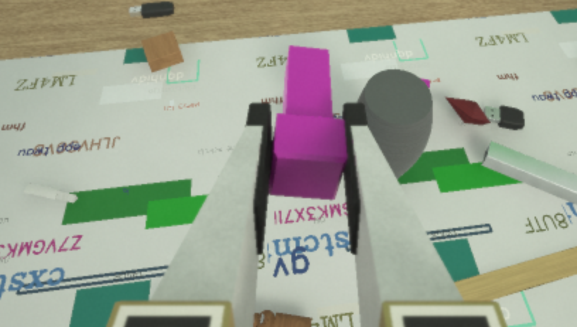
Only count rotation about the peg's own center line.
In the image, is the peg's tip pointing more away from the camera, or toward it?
Away
